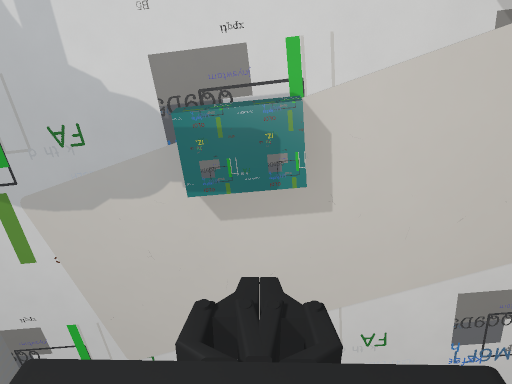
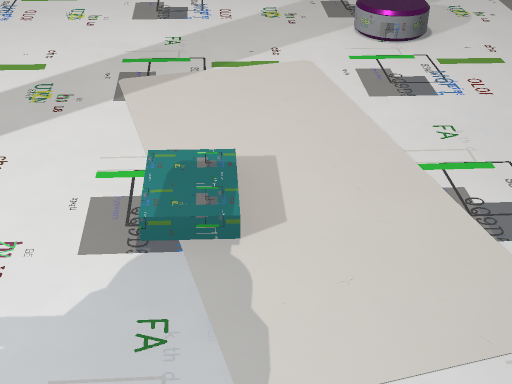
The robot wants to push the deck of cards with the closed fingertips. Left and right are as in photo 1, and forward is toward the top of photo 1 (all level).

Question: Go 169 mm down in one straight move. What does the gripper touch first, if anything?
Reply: The deck of cards
